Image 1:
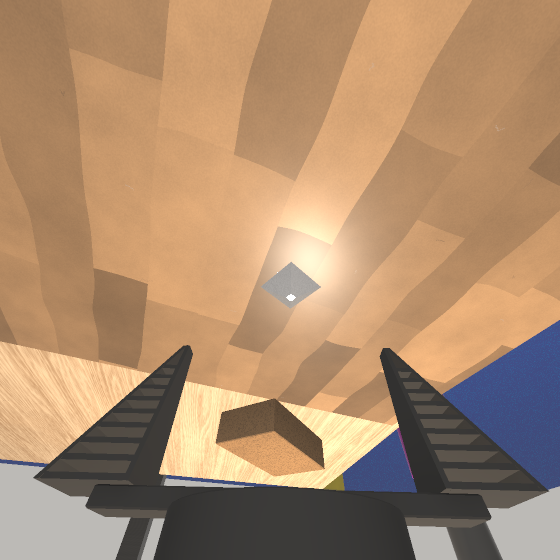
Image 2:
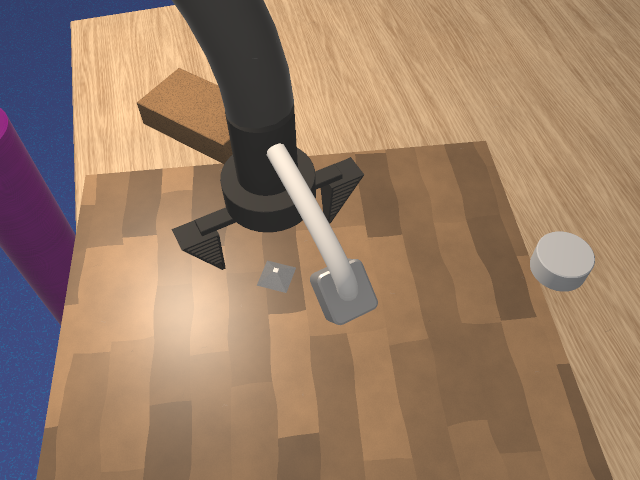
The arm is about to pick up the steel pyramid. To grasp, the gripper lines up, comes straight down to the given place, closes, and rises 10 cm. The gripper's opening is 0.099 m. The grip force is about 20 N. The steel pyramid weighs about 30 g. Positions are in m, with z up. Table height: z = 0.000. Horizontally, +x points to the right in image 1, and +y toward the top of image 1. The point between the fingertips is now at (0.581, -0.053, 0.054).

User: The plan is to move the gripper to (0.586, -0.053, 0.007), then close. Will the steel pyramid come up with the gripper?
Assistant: No

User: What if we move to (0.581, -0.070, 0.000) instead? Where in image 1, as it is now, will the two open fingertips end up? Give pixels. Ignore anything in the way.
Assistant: (218, 303) and (353, 304)

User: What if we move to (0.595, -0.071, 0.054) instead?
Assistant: (222, 369) and (398, 372)

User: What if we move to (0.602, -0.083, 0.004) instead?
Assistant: (246, 320) and (378, 321)

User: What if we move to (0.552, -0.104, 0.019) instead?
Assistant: (181, 352) and (311, 354)

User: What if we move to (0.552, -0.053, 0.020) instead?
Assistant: (161, 304) and (318, 306)

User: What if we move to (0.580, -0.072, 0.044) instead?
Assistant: (200, 356) and (365, 358)
